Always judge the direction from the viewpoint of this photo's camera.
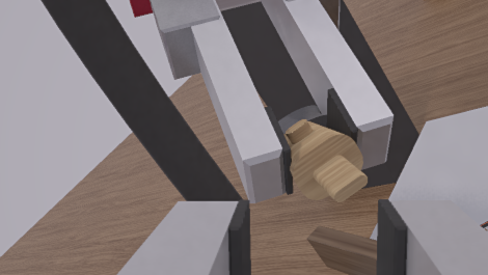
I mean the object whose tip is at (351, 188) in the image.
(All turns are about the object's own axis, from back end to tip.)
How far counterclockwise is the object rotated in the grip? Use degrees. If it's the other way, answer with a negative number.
19.5
